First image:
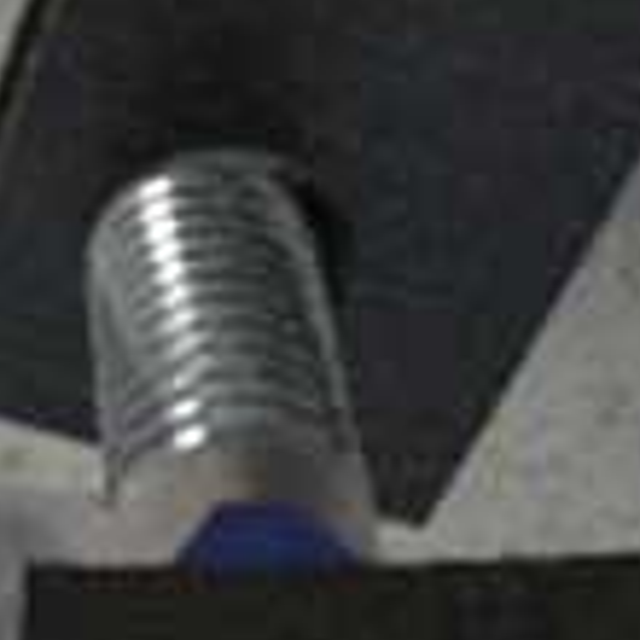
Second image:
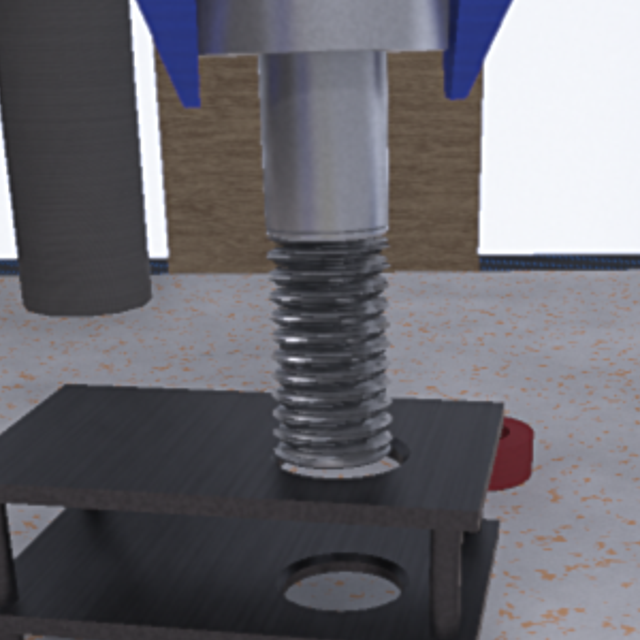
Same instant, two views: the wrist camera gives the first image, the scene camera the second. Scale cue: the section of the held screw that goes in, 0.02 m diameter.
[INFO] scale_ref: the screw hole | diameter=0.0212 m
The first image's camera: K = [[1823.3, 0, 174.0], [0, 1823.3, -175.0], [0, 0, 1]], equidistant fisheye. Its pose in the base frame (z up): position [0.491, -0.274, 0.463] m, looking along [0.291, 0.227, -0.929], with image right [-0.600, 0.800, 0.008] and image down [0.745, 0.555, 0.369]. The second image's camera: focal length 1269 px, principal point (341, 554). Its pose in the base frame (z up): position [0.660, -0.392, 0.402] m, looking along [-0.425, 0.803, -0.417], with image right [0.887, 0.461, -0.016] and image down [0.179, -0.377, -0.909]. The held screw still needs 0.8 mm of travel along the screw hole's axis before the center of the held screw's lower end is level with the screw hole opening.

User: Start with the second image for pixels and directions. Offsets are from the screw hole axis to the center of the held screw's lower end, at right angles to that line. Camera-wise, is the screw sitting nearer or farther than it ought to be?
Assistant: nearer
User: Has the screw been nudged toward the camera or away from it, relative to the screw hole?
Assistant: Toward it
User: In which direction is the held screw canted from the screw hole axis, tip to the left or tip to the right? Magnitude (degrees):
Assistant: 0 degrees
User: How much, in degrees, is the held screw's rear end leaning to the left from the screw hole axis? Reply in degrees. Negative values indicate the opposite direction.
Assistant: 0
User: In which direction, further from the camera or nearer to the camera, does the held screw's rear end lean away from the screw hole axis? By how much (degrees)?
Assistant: Further, 4 degrees
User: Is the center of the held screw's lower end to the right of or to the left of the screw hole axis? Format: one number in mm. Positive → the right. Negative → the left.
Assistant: -1.2
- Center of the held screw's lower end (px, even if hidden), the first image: (198, 249)
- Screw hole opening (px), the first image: (223, 258)
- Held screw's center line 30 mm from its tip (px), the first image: (232, 473)
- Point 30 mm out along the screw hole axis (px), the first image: (235, 481)
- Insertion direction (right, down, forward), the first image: [-0.01, -0.37, 0.93]
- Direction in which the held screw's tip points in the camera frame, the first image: [-0.07, -0.37, 0.93]
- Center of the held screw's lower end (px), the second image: (333, 453)
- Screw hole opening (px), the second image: (340, 452)
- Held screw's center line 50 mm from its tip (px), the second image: (324, 141)
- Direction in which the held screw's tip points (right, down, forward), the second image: [0.02, 0.93, 0.36]
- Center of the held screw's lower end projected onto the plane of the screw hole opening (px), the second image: (333, 457)
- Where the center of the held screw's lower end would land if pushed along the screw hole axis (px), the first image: (198, 244)
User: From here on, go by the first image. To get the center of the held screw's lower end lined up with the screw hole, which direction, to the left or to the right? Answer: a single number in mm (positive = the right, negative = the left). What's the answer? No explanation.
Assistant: +2.2
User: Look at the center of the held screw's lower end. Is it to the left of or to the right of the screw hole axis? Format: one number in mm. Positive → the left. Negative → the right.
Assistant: +2.2
